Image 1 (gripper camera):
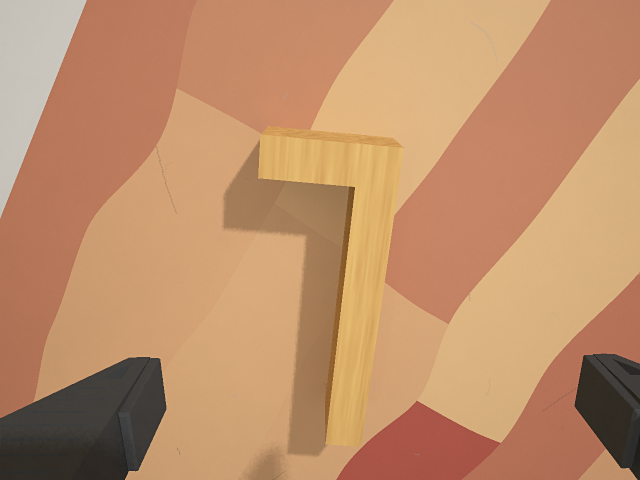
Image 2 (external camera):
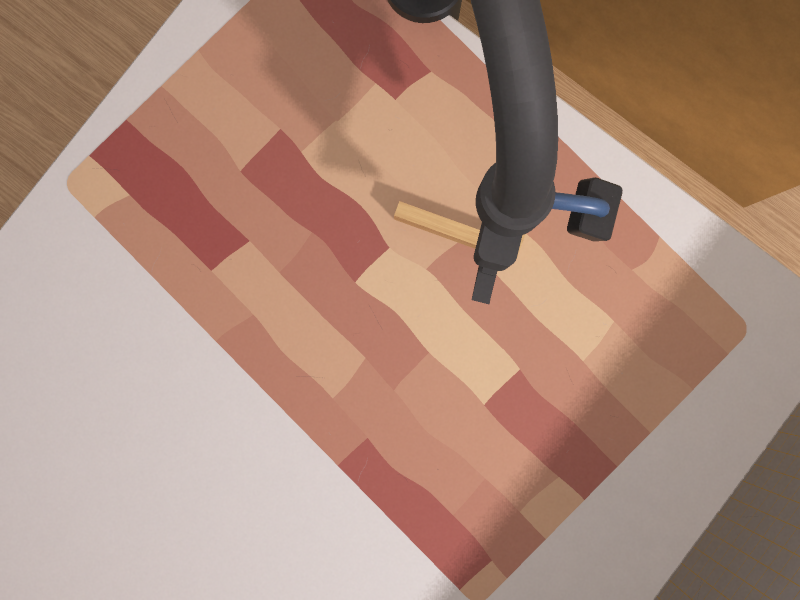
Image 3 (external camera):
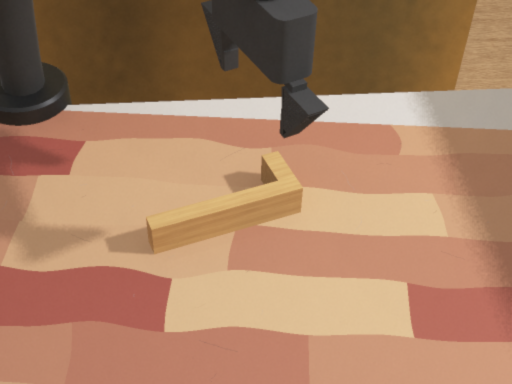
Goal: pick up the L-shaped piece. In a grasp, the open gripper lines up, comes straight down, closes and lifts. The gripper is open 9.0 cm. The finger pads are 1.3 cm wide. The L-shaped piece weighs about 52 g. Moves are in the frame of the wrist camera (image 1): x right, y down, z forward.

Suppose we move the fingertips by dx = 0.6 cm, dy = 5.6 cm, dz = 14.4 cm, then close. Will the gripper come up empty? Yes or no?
No
